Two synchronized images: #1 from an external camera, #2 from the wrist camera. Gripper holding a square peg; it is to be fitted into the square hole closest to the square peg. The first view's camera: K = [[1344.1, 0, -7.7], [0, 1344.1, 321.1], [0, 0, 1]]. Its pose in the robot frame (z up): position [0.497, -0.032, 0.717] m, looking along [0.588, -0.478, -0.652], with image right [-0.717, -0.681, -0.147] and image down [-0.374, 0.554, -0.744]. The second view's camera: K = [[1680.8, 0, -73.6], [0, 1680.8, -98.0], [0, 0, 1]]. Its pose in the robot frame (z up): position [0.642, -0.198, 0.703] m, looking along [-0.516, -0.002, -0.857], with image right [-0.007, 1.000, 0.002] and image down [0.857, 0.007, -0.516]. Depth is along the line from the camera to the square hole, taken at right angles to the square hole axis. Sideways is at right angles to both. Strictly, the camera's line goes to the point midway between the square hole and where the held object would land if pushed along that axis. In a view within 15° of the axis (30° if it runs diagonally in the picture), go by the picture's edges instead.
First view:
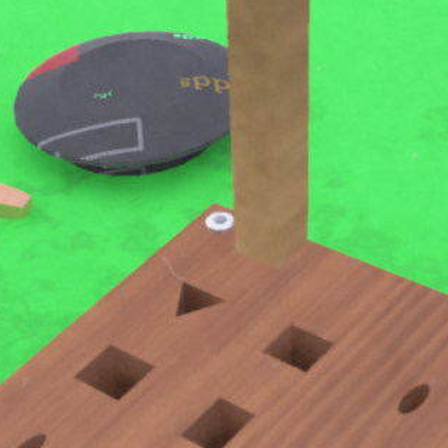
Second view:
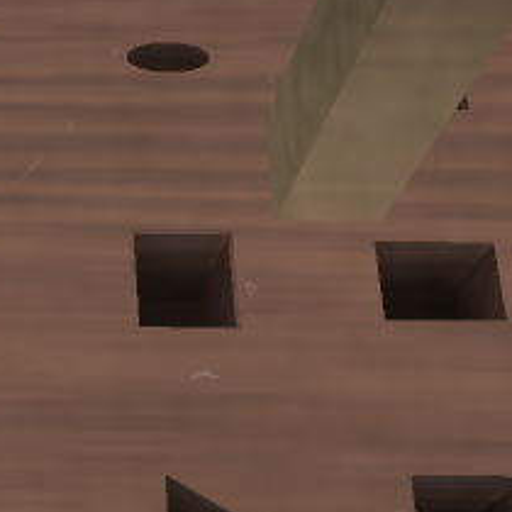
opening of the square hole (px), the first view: (298, 346)
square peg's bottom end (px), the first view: (271, 247)
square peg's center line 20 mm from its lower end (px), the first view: (270, 140)
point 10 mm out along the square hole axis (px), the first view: (298, 302)
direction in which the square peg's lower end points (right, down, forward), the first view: [0.15, 0.74, 0.65]
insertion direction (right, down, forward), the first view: [0.15, 0.74, 0.65]
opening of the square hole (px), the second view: (184, 278)
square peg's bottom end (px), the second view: (321, 171)
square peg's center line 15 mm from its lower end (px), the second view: (366, 88)
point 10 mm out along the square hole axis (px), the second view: (200, 240)
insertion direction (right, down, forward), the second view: [0.00, 0.52, 0.86]
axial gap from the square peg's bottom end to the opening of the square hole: 26.3 mm
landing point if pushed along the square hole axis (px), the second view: (262, 282)
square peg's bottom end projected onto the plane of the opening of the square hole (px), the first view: (273, 368)
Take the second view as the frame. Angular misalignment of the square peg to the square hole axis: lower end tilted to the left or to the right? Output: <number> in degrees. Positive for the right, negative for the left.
0
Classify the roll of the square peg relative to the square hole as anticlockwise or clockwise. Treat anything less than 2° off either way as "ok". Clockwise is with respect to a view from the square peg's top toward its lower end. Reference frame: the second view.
ok
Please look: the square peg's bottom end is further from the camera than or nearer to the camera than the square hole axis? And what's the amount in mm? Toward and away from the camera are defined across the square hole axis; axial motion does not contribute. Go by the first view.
5.5 mm nearer
